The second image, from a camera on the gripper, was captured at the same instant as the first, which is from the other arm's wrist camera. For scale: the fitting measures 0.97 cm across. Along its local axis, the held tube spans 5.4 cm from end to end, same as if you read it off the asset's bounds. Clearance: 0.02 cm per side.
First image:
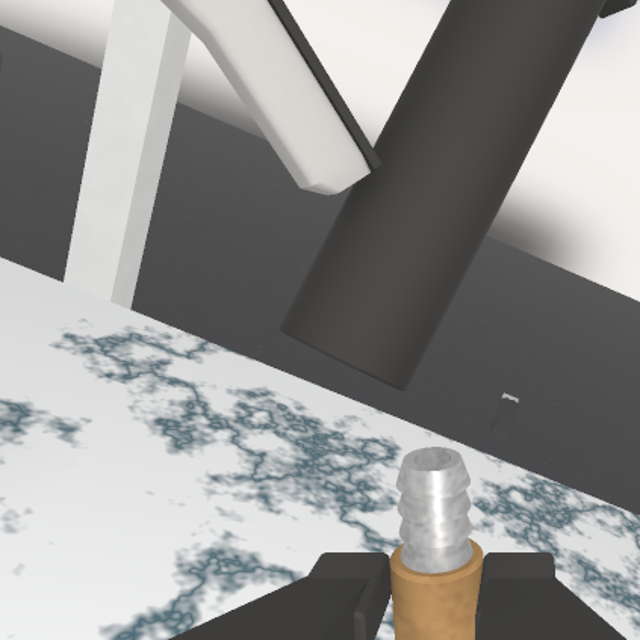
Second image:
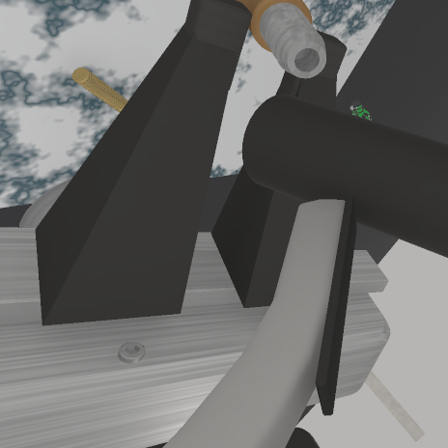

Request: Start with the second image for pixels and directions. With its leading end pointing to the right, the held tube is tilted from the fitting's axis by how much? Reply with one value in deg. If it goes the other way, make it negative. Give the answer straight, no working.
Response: -34
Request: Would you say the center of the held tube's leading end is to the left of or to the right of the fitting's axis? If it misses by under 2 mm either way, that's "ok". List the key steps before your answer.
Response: Leading end at (275, 140), fitting at (307, 60)
Gap along the axis ≈ 15.9 mm
Pushed straight on, it lands at (249, 89)
Its miss has a component of 65.2 px to the left
Scale that way ≈ 5.43 px/mm
Offset = 65.2 / 5.43 = 12.0 mm
Final answer: left
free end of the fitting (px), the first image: (432, 458)
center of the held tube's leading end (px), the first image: (342, 361)
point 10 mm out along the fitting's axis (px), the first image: (429, 385)
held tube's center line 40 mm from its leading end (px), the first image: (503, 51)
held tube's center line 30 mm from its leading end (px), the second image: (438, 197)
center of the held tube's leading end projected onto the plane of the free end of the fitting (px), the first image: (353, 489)
